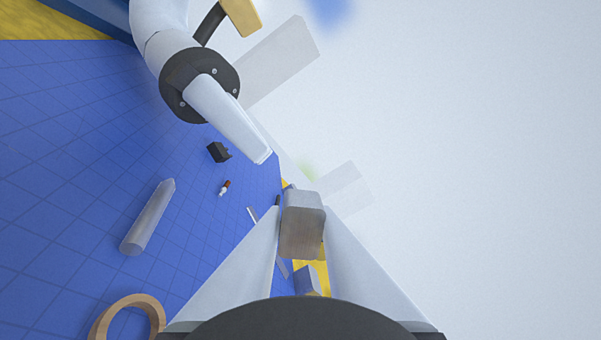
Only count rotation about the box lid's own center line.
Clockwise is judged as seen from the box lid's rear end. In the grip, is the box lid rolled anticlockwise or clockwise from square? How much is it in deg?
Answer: 8 deg clockwise
